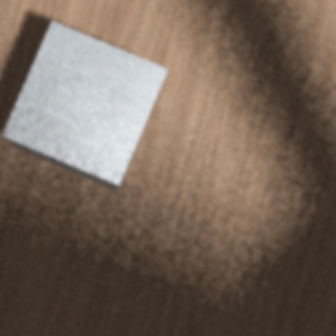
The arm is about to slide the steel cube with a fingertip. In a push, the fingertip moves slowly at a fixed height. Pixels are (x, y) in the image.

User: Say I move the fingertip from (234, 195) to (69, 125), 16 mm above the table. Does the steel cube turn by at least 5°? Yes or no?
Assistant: Yes
